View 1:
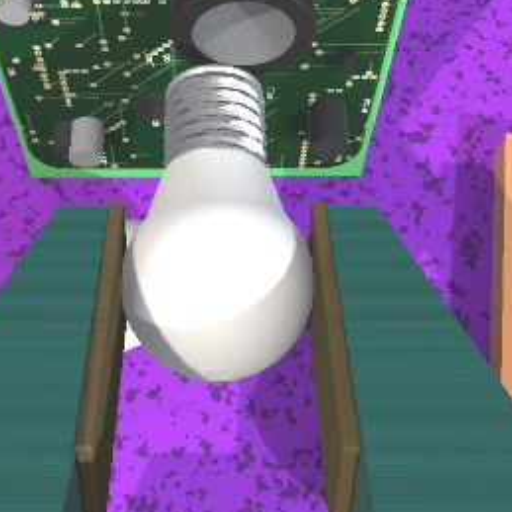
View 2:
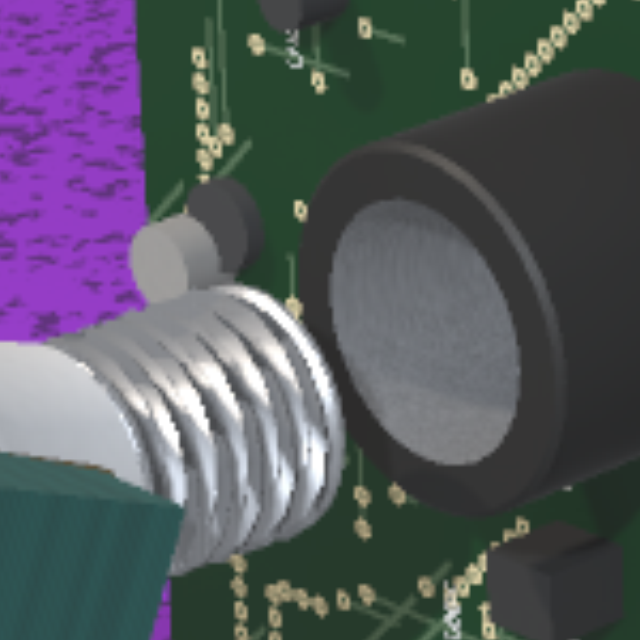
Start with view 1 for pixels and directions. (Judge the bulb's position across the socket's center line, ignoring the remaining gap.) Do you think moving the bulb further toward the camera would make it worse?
No
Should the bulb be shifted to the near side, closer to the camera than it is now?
Yes
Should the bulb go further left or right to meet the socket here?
right
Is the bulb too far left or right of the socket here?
left
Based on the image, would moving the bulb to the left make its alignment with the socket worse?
Yes
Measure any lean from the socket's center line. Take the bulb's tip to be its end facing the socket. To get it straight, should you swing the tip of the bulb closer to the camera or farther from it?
closer
